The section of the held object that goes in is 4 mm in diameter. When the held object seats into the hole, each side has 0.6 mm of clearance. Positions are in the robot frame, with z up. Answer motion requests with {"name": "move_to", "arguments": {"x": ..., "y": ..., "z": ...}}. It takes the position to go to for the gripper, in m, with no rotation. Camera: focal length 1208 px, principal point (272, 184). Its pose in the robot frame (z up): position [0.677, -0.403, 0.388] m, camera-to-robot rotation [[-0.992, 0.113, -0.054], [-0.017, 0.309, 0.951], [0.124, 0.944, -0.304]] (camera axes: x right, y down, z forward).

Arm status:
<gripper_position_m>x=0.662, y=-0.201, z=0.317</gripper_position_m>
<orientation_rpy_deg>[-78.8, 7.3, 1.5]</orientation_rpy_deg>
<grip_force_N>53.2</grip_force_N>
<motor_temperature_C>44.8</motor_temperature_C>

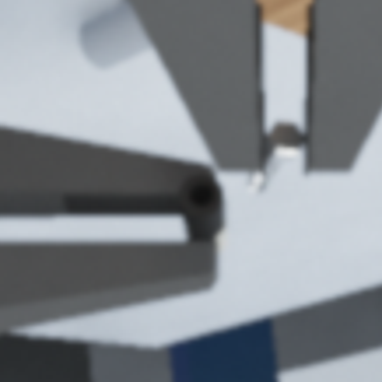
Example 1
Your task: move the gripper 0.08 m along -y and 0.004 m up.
{"name": "move_to", "arguments": {"x": 0.662, "y": -0.281, "z": 0.321}}
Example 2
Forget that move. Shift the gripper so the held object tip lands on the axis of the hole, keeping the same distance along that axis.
{"name": "move_to", "arguments": {"x": 0.673, "y": -0.201, "z": 0.310}}
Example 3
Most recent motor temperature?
44.8 C
